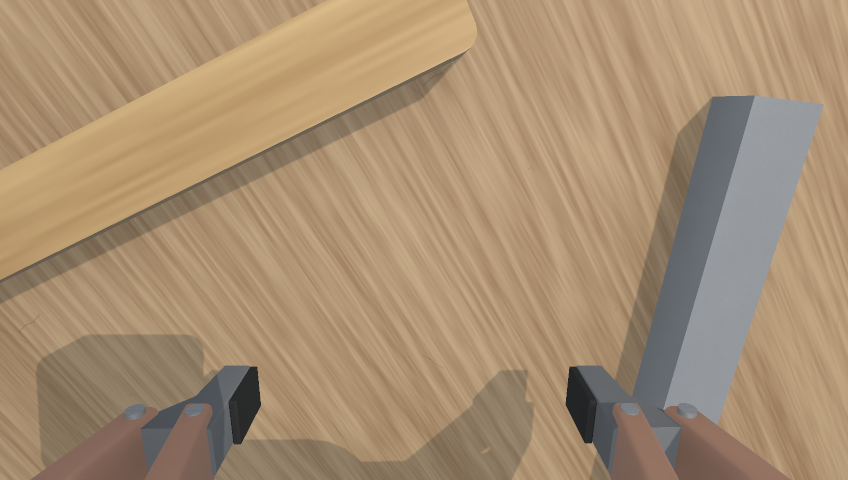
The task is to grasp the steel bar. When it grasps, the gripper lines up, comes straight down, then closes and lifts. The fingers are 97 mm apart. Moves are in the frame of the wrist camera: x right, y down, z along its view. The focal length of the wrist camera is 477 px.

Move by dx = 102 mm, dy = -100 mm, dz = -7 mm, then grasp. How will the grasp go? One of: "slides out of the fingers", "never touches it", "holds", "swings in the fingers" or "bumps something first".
never touches it

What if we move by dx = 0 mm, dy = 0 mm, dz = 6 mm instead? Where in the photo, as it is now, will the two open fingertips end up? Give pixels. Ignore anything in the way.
(265, 380) and (561, 379)

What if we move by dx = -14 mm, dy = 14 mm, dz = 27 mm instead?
(246, 401) and (507, 401)
